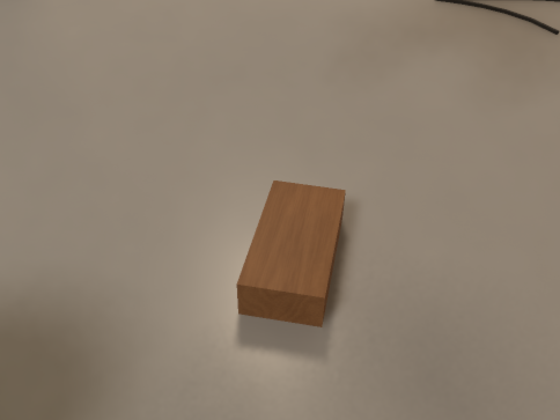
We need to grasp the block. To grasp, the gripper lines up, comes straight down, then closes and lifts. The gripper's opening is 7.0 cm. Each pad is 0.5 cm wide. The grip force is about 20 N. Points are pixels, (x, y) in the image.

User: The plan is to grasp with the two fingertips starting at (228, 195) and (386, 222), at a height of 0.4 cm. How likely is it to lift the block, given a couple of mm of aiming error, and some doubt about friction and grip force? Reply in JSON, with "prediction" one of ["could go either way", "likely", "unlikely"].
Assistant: {"prediction": "could go either way"}
